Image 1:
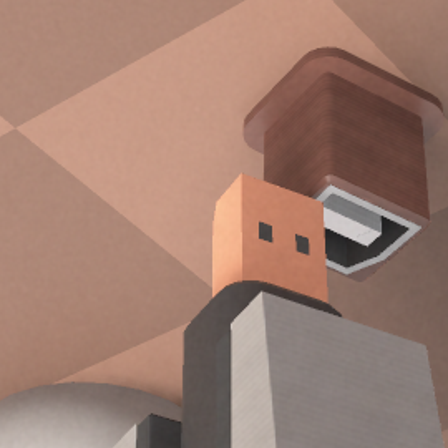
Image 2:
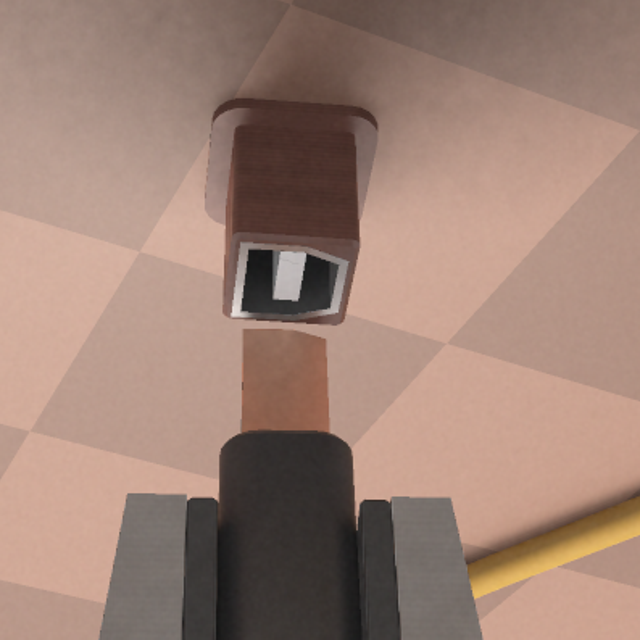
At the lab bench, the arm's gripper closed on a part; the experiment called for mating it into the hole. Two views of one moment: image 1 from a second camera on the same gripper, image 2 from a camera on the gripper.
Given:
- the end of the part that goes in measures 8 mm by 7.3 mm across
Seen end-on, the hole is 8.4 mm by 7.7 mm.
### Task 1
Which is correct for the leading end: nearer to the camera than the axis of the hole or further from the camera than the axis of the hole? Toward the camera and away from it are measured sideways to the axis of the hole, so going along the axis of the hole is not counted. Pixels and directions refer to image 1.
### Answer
nearer

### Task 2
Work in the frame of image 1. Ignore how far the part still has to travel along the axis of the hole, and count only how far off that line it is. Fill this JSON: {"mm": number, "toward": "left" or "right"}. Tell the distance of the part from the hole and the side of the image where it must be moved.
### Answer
{"mm": 7, "toward": "right"}

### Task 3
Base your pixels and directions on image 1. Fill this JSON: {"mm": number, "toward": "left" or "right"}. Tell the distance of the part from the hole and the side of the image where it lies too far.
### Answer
{"mm": 7, "toward": "left"}

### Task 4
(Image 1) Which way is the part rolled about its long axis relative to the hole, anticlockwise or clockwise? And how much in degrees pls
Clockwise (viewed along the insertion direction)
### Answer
anticlockwise, 4°

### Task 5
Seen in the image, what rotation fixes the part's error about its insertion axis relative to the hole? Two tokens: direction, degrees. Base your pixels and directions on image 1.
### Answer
clockwise 4
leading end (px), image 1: (261, 209)
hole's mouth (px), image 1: (345, 233)
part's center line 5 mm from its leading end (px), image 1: (262, 255)
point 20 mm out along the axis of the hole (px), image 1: (351, 426)
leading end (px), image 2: (283, 356)
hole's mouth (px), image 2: (289, 283)
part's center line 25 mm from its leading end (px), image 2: (287, 606)
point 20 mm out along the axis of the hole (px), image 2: (290, 484)
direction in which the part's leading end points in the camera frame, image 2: [0.01, -0.73, 0.68]
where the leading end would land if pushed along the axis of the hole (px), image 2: (283, 346)
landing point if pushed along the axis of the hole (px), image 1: (261, 199)

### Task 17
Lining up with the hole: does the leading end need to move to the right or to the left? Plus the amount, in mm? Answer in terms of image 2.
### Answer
right, 1 mm
